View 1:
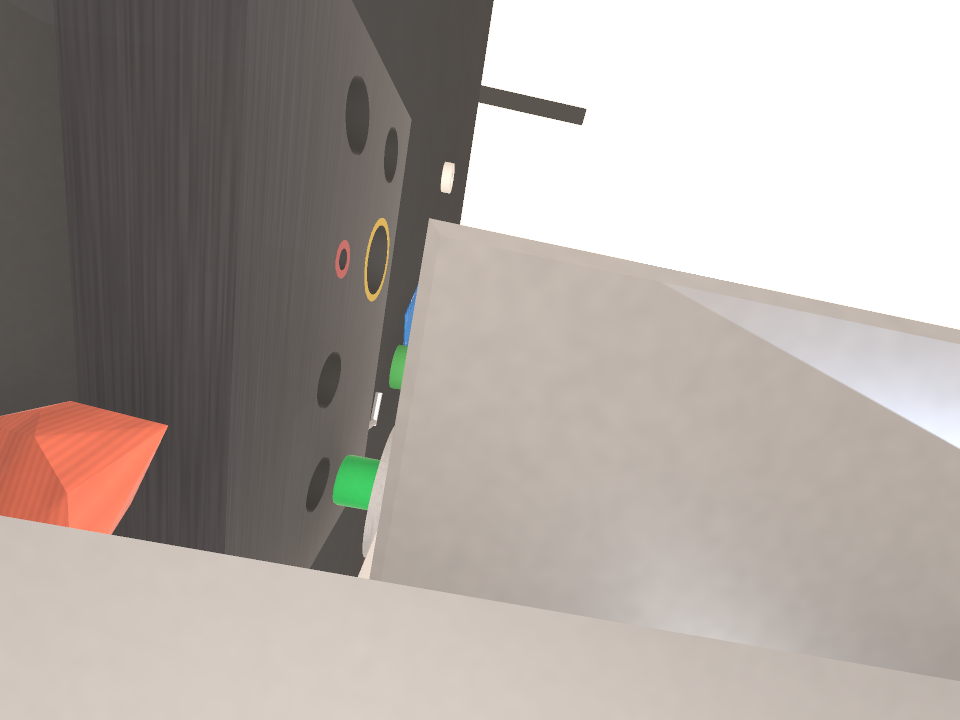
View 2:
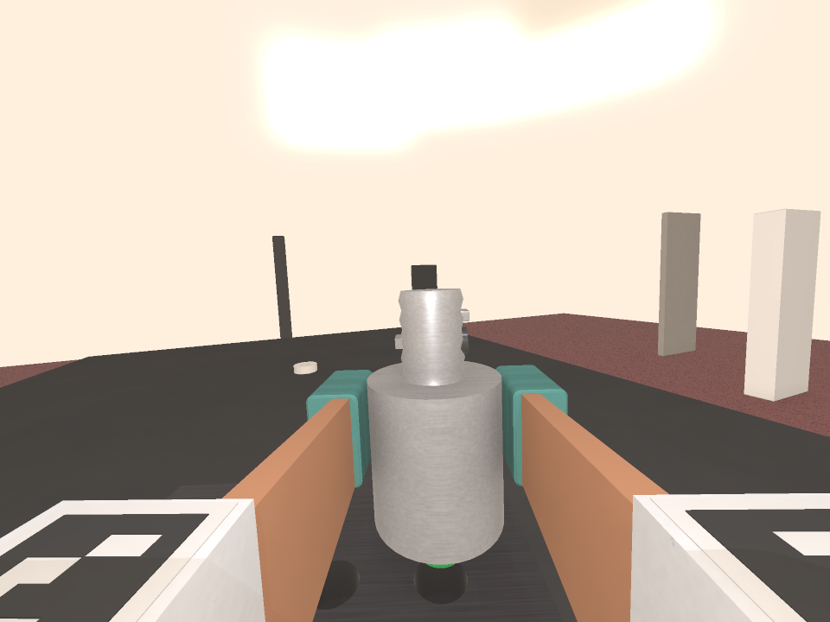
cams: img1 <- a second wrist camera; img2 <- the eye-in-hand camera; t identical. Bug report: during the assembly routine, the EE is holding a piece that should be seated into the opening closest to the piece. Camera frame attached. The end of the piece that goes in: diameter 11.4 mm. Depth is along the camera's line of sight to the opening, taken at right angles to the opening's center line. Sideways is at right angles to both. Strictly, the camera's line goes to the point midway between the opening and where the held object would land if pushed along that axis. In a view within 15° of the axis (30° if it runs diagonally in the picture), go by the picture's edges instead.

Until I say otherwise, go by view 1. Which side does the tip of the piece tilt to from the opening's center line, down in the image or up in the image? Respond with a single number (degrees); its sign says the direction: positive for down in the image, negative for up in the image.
0.0
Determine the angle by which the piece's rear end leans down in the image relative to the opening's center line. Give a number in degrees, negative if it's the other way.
0.0
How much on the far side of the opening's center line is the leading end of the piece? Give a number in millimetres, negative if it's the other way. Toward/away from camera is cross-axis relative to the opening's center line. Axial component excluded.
3.4
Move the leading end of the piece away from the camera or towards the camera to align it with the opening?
Towards
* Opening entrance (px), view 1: (318, 483)
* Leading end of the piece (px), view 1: (341, 478)
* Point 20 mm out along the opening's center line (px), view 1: (406, 499)
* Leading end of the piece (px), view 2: (439, 548)
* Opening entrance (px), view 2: (440, 578)
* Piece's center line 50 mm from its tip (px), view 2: (432, 343)
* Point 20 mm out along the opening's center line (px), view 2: (437, 496)
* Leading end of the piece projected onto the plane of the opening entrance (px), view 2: (440, 563)
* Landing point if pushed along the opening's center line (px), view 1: (325, 475)
